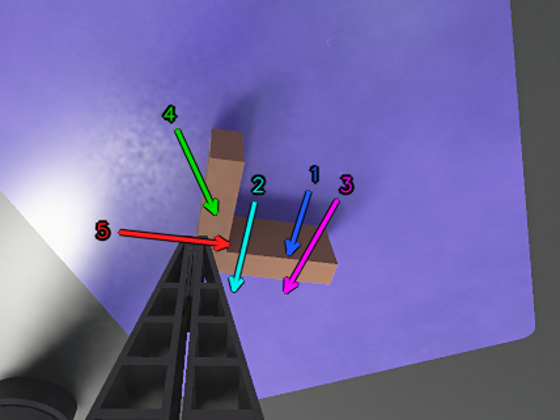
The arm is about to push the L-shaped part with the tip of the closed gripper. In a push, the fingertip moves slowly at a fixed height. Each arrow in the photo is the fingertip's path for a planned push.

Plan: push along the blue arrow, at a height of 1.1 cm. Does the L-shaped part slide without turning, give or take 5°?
No

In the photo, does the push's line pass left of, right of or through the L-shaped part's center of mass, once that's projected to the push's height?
Right of it

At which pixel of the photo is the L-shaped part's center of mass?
(244, 224)

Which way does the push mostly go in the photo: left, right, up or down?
down

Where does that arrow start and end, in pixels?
From (308, 192) to (289, 252)
